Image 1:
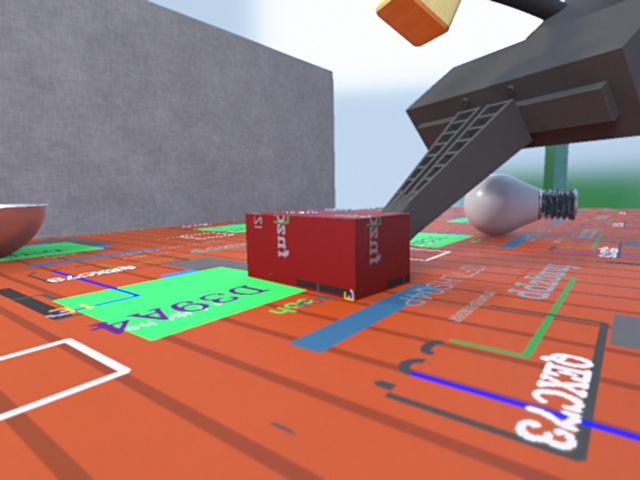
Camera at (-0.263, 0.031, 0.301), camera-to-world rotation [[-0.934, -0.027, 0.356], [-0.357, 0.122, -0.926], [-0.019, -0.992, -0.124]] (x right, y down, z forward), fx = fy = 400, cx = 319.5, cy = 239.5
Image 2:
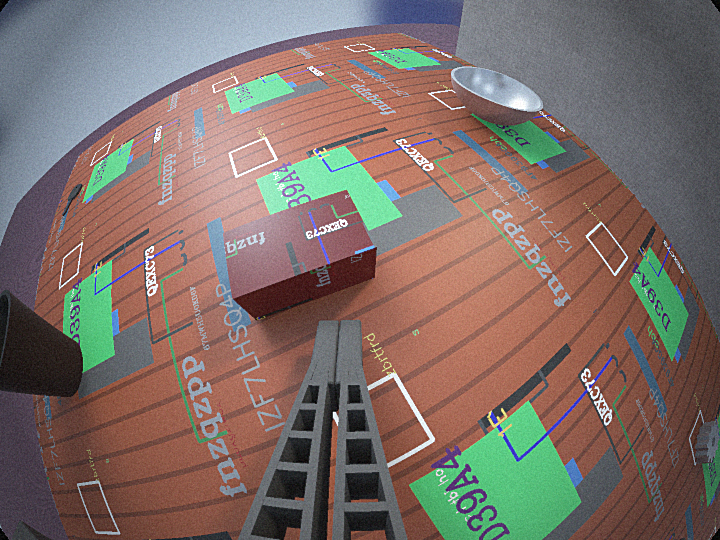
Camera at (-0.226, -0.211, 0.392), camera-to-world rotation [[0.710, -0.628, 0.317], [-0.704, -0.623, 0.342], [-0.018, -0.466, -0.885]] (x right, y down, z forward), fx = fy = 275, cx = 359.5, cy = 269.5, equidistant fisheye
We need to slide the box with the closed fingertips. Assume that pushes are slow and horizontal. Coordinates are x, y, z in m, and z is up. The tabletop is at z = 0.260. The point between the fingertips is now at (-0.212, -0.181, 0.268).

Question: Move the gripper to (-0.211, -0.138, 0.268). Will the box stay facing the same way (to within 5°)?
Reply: No

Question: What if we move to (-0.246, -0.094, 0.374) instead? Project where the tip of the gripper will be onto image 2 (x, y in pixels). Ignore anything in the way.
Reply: (82, 120)
